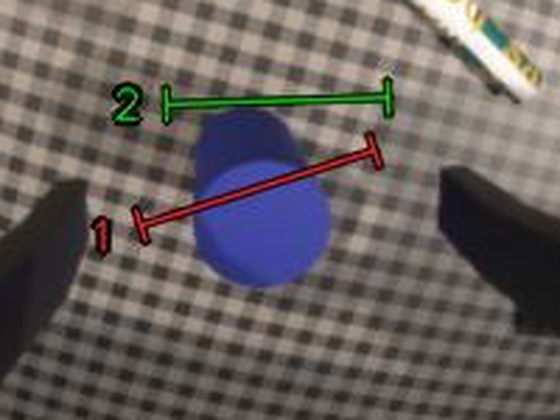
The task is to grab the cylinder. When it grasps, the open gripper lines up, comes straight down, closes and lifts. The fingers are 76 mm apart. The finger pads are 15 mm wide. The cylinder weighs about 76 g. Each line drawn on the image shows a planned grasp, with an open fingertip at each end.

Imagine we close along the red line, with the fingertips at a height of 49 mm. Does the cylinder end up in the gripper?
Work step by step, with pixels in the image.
Open fingertips: [140, 225] and [374, 150]
Way in: clear.
The fingers overlap it by 26 mm from their tips.
Width at the pads: 37 mm
Once gripped, the pads press on it head-on.
Weight: about 76 g
Center of mass: [252, 185], 2 mm horizontally from the middle of where it's gripped
The pads can hold that.
Answer: Yes.
